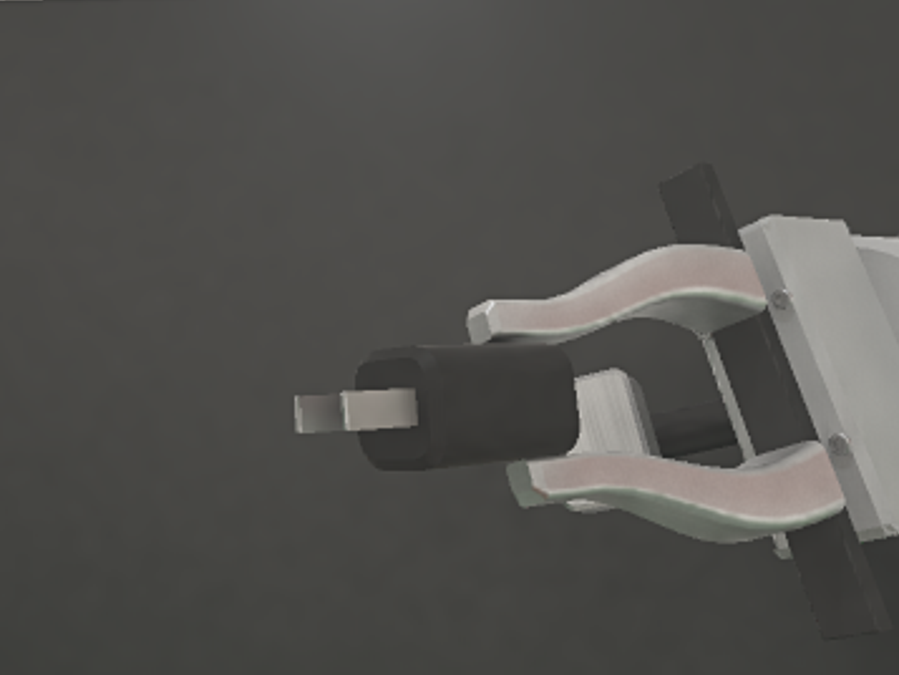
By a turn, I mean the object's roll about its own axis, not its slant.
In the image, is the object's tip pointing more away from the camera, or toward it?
toward

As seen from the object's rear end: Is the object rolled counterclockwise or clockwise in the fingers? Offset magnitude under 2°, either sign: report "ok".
counterclockwise
